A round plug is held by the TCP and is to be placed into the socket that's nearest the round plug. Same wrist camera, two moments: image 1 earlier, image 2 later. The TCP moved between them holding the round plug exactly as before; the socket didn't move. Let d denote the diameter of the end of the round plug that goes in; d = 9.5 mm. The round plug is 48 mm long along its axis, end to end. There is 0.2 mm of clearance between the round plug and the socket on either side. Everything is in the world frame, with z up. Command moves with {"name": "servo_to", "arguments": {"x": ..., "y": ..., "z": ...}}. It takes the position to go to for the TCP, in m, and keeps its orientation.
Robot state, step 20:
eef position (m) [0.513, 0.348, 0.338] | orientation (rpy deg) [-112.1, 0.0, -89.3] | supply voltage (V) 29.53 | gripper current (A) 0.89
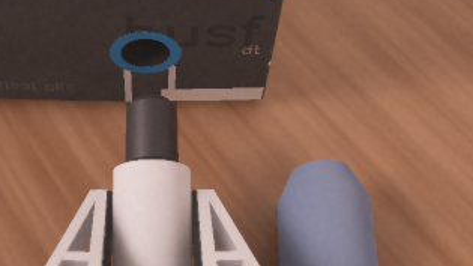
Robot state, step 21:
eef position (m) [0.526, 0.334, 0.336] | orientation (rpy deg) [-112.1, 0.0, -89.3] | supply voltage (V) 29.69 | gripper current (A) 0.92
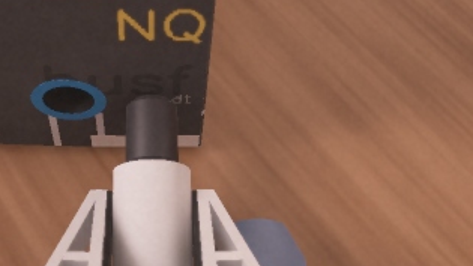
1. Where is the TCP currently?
[0.526, 0.334, 0.336]
